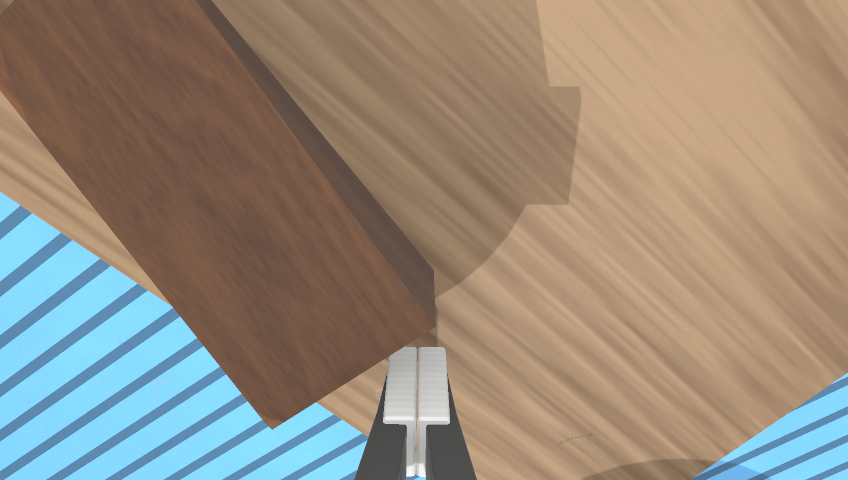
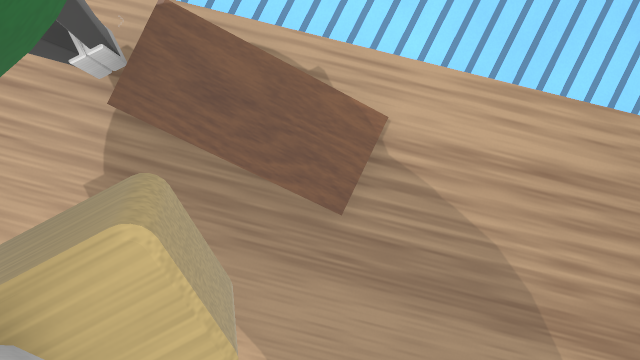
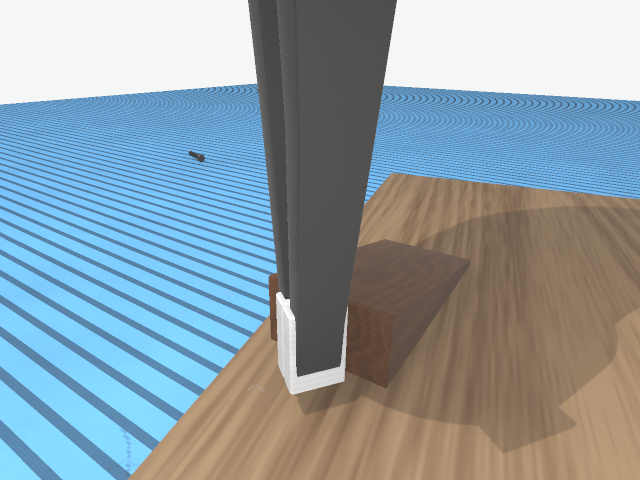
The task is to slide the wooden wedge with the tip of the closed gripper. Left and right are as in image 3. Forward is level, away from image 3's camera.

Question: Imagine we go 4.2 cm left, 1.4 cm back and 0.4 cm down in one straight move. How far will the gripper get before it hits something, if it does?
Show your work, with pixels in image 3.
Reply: Path of the gripper's tip: (310, 373) to (132, 425)
Height above the table: 0.9 cm to 0.5 cm
Nothing is in the way.
Answer: All the way
